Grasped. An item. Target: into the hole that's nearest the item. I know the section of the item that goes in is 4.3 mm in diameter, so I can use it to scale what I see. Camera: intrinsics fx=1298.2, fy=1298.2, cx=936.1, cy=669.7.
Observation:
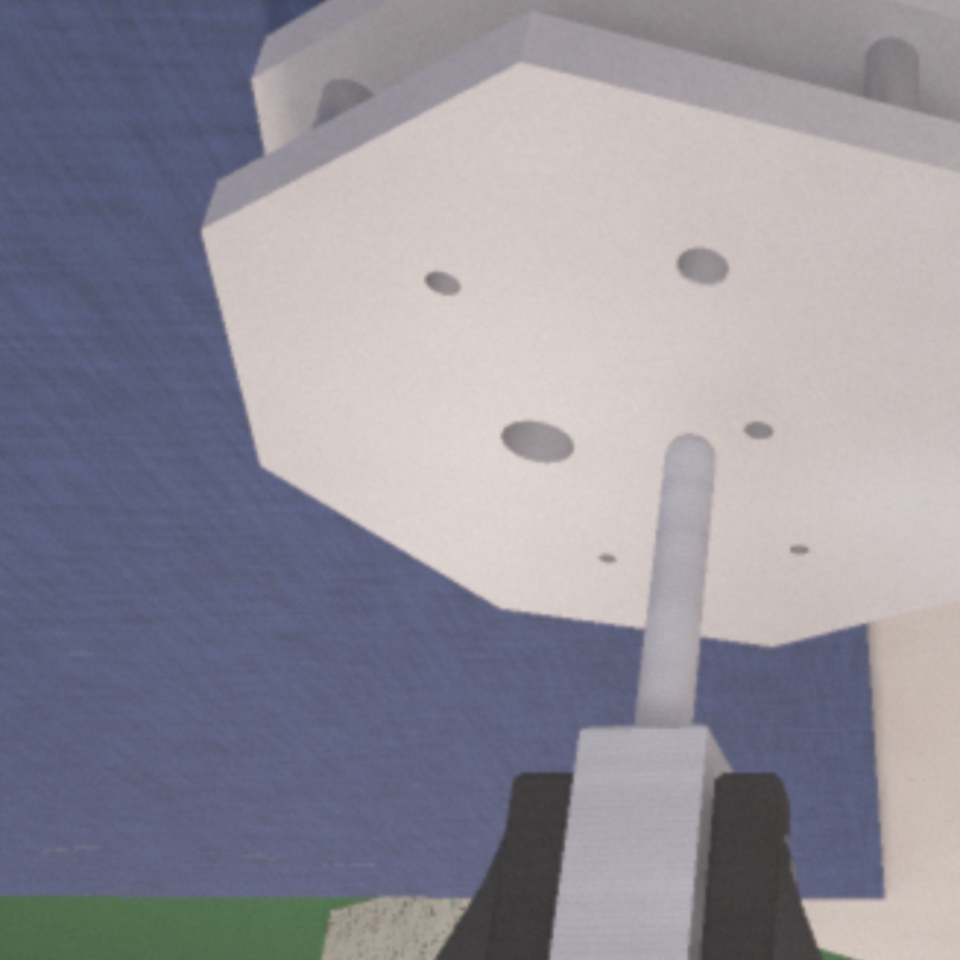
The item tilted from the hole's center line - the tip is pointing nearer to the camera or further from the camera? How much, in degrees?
0.0°
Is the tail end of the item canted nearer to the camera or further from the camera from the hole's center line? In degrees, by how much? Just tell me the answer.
0.0°
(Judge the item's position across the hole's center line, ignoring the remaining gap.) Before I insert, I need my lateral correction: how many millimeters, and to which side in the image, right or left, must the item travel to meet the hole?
1 mm, left
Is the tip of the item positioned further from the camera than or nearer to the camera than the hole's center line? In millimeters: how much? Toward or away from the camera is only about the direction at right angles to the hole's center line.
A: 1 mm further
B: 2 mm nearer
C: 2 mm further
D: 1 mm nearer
C
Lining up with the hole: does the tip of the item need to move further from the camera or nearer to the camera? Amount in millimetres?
nearer, 2 mm
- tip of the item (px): (692, 438)
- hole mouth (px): (703, 267)
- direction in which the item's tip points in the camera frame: [0.00, -0.90, 0.44]
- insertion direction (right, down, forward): [0.00, -0.90, 0.44]
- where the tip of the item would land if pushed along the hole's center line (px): (708, 283)
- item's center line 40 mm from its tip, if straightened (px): (646, 892)
